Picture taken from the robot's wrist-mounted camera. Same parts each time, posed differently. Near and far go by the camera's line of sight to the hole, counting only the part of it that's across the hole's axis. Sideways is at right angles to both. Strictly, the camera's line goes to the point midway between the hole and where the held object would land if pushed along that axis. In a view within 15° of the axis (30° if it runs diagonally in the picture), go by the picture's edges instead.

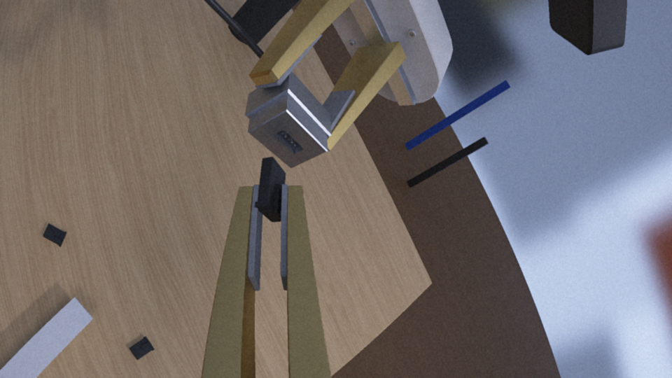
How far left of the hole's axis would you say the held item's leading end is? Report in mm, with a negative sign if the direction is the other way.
5
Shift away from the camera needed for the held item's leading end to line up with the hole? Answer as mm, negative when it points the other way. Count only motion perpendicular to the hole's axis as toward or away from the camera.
-4
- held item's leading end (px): (274, 165)
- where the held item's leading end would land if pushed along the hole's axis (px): (275, 148)

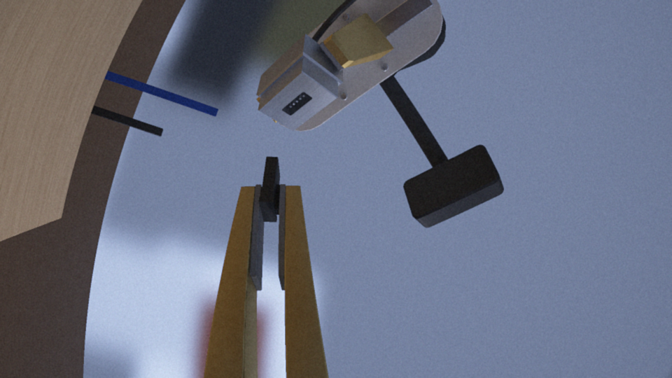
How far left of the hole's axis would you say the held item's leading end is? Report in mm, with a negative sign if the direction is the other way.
6
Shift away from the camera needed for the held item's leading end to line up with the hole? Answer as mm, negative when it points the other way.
-13
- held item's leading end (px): (273, 166)
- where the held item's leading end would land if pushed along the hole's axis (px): (279, 124)

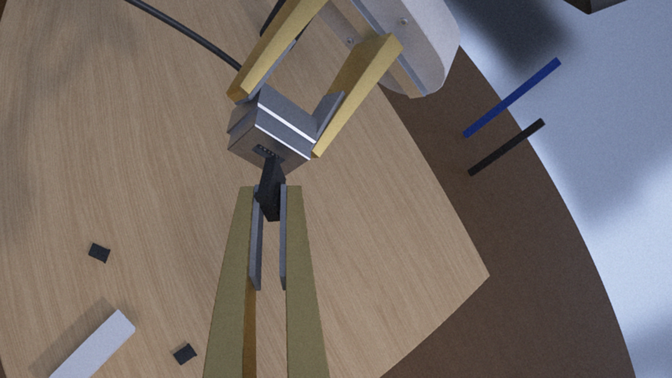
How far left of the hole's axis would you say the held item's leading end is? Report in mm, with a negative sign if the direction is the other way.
-4
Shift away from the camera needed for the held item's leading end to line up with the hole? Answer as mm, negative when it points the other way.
-2
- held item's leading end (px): (276, 168)
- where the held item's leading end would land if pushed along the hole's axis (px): (277, 160)

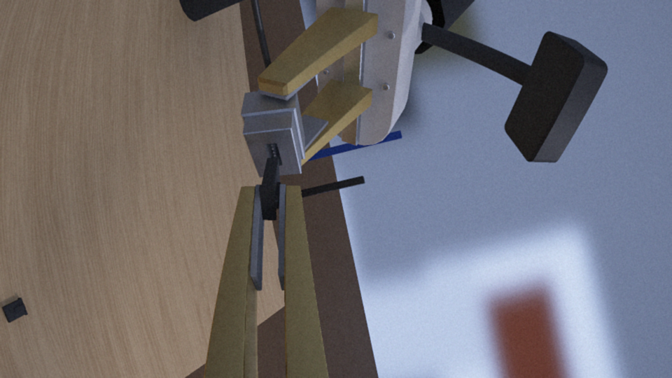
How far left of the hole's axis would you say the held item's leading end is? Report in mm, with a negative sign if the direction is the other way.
0
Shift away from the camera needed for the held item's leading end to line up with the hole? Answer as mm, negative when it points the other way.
-2
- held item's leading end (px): (273, 171)
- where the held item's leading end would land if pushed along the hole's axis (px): (274, 158)

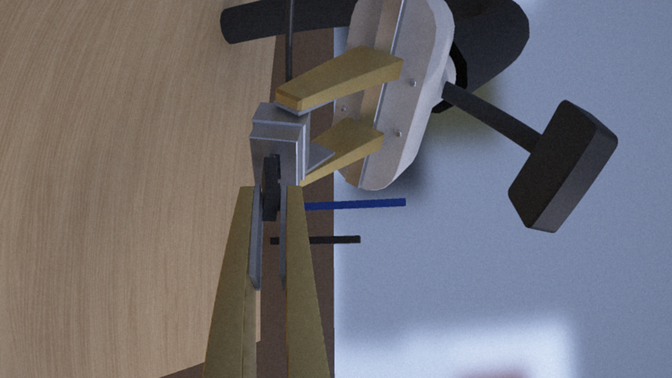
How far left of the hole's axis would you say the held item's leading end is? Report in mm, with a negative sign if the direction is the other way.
2
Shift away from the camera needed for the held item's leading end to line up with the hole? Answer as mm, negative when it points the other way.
1
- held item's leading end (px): (268, 169)
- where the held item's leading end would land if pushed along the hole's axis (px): (270, 163)

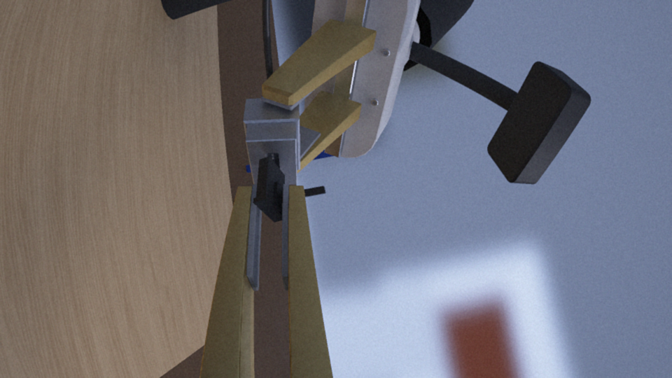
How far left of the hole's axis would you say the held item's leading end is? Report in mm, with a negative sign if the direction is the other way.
0
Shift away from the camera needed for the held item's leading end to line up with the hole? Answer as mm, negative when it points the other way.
2
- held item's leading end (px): (272, 167)
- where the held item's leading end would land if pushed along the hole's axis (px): (272, 160)

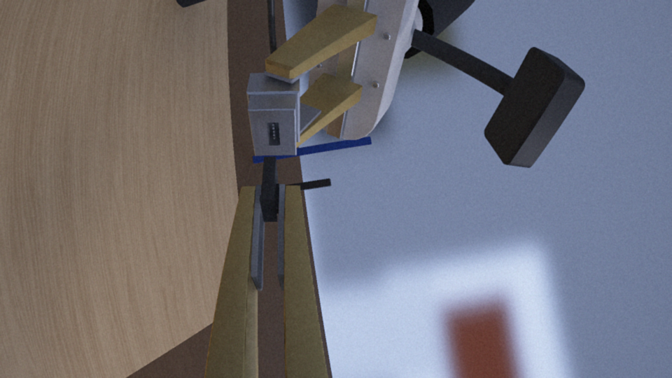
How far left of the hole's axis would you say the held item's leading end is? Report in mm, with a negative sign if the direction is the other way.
0
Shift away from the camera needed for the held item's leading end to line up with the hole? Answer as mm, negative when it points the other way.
0
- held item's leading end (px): (271, 167)
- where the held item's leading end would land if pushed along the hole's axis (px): (273, 134)

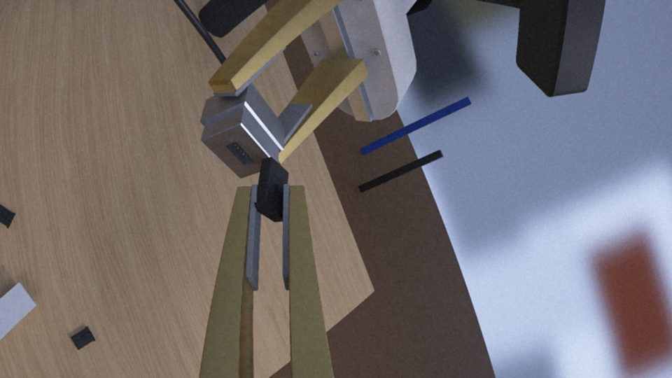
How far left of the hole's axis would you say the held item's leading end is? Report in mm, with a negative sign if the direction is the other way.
-14
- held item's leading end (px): (275, 165)
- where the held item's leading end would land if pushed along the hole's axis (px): (276, 154)
